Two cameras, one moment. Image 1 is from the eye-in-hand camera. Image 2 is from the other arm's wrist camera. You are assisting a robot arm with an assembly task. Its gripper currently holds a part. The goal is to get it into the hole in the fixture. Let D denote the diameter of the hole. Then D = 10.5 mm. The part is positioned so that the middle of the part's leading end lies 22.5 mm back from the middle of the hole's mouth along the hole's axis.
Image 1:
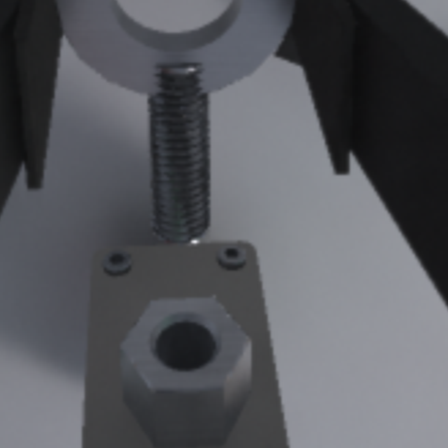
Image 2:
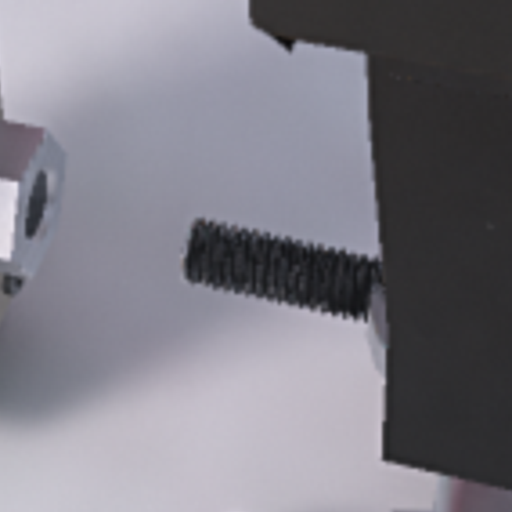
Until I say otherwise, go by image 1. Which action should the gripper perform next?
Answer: Move the part 2.9 mm closer to the camera. Then push it straight in.
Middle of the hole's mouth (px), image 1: (185, 340)
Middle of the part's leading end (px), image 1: (181, 226)
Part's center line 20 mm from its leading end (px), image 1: (179, 125)
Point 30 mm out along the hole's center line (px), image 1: (181, 201)
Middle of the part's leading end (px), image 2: (189, 248)
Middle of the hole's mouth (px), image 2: (41, 205)
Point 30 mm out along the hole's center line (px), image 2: (239, 246)
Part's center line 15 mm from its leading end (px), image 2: (289, 271)
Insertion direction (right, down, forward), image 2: [-0.96, -0.19, 0.22]
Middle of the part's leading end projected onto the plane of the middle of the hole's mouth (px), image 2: (43, 218)
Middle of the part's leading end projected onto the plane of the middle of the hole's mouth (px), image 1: (183, 327)
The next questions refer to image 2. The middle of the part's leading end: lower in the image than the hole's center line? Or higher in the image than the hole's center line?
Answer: Lower
